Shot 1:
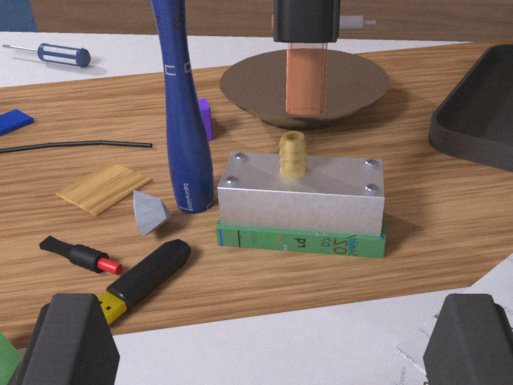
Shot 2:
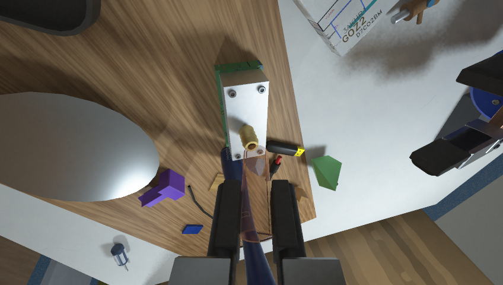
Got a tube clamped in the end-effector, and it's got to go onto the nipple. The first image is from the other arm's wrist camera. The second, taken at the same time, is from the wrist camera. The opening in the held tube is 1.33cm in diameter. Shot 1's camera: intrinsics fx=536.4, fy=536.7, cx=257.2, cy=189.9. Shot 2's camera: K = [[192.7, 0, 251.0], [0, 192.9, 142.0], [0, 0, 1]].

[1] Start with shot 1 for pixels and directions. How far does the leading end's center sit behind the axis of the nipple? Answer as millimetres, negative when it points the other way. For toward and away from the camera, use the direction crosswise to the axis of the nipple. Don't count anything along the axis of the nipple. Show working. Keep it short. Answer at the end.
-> Shot 1: leading end at (305, 111), nipple at (293, 136)
Shot 2: leading end at (255, 153), nipple at (251, 146)
Let g be the gap along the axis, d the offset away from shot 1's camera, and s the offset to the right in shot 1
s ≈ 5.4 mm
In shot 1 it looks 10.7 mm out along the axis: 0.87 g + 0.49 d - 0.01 s = 10.7
In shot 2 it looks 1.0 mm across the axis (right is positive): -0.99 d + 0.13 s = 1.0
Solving: g = 12.5 mm, d = -0.3 mm
Answer: -0.3
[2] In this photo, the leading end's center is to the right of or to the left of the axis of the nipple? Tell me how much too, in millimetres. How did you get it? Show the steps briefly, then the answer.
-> Leading end at (305, 111), nipple at (293, 136)
Gap along the axis ≈ 12.5 mm
Pushed straight on, it lands at (305, 136)
Its miss has a component of 12.0 px to the right
Scale that way ≈ 2.23 px/mm
Offset = 12.0 / 2.23 = 5.4 mm
Answer: right, 5.4 mm
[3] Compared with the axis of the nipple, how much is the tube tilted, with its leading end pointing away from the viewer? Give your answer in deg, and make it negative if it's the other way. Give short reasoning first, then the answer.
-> If it were straight, the tube would be seen about 63° from end-on
It's seen about 78° from end-on
Its tail end leans 78 - 63 = 15° away from the viewer, so its leading end points toward the viewer
Answer: -15
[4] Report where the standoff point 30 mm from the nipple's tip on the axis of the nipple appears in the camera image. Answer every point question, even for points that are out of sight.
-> (292, 73)
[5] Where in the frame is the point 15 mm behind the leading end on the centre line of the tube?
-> (306, 76)
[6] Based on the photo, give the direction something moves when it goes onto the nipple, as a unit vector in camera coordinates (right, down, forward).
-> [0.04, 0.82, 0.57]
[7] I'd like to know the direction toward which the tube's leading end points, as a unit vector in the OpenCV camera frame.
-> [0.00, 0.94, 0.34]
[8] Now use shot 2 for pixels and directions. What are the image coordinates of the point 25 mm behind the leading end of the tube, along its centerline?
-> (256, 184)
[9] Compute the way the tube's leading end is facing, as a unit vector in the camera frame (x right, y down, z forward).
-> [0.01, -0.69, 0.72]
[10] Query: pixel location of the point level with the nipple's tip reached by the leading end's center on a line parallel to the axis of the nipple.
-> (251, 141)
